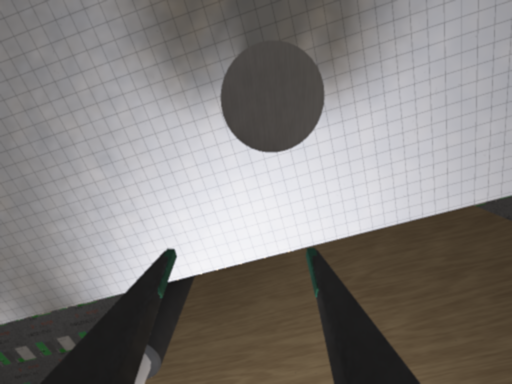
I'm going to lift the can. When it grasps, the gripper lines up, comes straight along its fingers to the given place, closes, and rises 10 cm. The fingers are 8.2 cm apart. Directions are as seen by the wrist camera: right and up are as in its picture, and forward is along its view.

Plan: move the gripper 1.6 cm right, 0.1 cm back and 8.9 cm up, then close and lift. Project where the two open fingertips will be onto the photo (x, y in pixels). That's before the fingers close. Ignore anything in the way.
(201, 111) and (332, 110)

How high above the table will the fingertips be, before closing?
10.8 cm

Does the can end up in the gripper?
Yes

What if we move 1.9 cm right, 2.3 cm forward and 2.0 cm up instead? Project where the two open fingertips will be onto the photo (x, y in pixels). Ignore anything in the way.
(213, 216) and (325, 216)

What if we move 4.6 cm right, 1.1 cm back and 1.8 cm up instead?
(248, 226) and (389, 225)

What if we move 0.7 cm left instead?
(165, 252) and (294, 251)

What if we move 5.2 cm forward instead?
(197, 236) and (292, 235)
